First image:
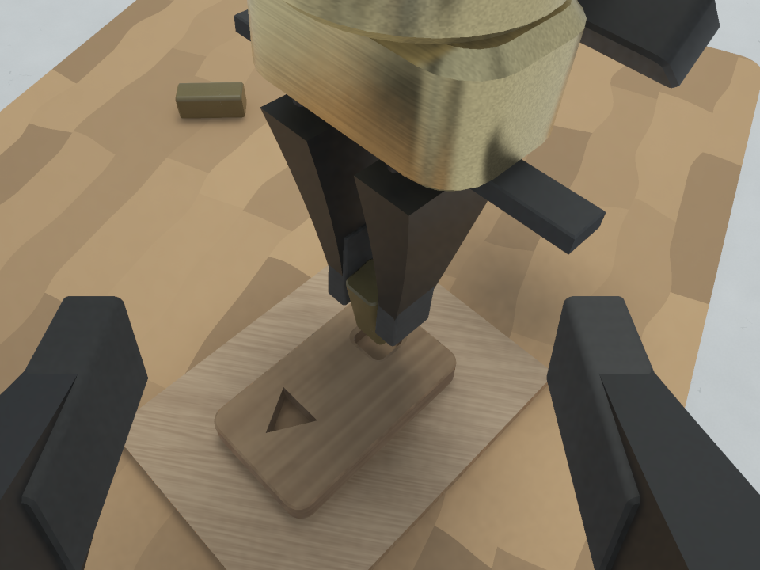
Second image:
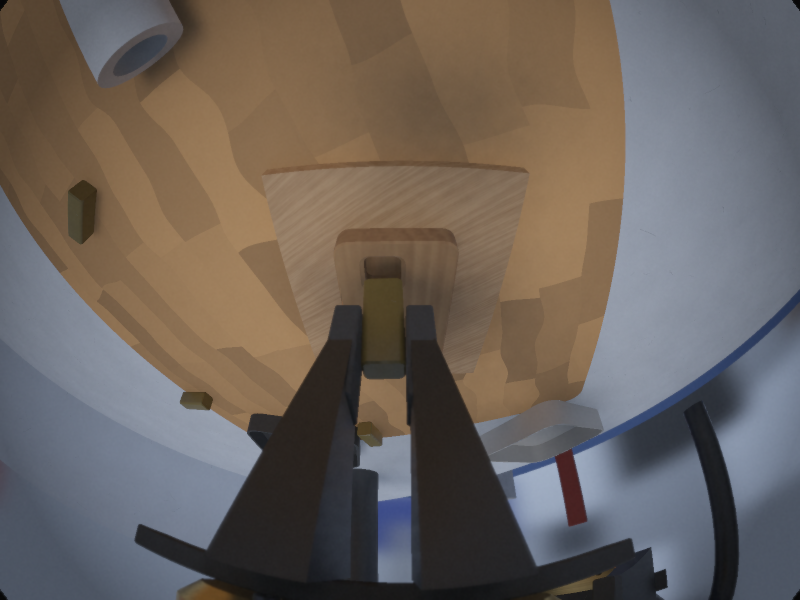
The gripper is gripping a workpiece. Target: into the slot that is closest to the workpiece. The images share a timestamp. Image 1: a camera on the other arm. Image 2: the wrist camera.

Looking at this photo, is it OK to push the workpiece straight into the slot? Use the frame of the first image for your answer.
No. Tilt the workpiece's back end 5° right and 8° away from the camera, pivoting on its tip. Move the workpiece 0.8 mm left. Then slide it straight in.
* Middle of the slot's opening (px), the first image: (378, 336)
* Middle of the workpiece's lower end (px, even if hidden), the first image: (380, 323)
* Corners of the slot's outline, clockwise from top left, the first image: (350, 336), (378, 313), (405, 336), (378, 360)
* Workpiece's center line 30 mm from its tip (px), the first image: (373, 286)
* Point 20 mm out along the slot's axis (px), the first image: (378, 308)
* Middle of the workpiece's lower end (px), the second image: (383, 289)
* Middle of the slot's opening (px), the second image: (382, 274)
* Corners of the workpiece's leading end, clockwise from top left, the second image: (365, 278), (400, 277), (400, 298), (368, 299)
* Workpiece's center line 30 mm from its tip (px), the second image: (384, 360)
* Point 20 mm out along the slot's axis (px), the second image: (381, 309)
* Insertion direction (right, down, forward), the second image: [-0.01, -0.70, 0.71]
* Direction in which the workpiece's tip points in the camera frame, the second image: [-0.04, -0.81, 0.59]
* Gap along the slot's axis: 9.7 mm
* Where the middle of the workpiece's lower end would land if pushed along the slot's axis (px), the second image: (384, 273)
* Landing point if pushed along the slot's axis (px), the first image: (380, 336)
